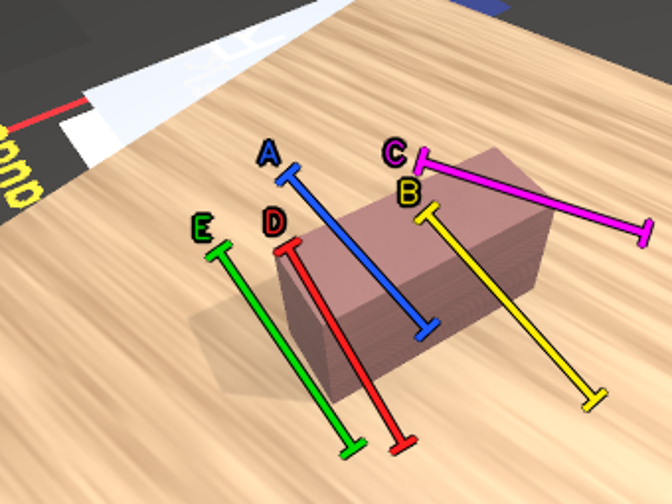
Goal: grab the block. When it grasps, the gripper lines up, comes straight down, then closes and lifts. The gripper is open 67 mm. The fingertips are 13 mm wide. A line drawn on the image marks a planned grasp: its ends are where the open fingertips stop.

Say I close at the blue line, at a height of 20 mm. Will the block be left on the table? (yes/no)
no
